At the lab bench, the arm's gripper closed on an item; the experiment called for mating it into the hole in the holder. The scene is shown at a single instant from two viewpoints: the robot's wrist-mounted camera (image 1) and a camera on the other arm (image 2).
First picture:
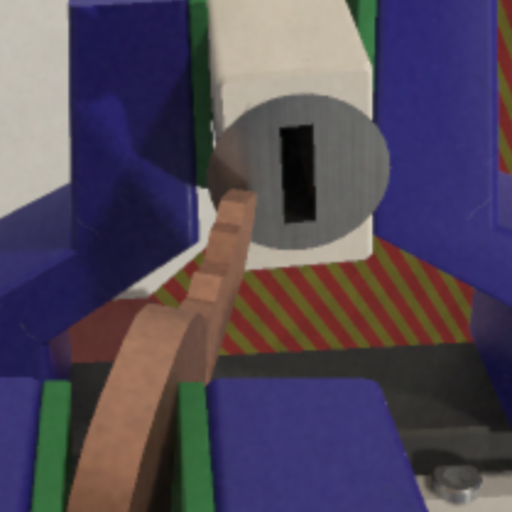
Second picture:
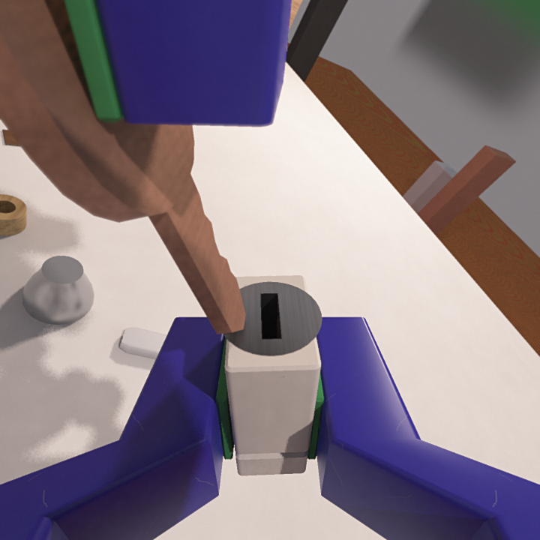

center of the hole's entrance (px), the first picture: (298, 175)
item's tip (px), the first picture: (243, 203)
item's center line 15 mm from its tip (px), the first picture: (200, 328)
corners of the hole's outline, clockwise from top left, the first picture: (279, 127), (313, 123), (316, 220), (283, 223)
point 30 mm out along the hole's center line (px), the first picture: (362, 452)
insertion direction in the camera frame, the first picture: [-0.01, -0.54, 0.84]
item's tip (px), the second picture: (237, 322)
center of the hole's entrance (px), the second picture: (270, 314)
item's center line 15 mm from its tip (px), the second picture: (191, 232)
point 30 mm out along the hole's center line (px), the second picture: (271, 67)
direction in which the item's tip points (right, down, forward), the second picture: [0.27, 0.73, 0.63]
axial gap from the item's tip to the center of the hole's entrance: 0 mm
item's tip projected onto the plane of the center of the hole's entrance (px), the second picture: (237, 325)
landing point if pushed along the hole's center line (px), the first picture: (242, 199)
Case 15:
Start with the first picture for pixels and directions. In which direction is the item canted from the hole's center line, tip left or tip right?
right
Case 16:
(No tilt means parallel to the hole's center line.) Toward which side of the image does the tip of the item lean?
Right
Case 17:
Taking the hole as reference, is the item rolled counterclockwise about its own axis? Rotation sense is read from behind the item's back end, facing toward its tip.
no
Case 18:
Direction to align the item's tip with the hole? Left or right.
right
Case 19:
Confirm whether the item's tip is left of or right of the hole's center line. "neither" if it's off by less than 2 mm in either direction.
left
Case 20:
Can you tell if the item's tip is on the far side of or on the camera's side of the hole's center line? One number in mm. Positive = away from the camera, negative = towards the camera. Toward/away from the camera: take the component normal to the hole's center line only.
1
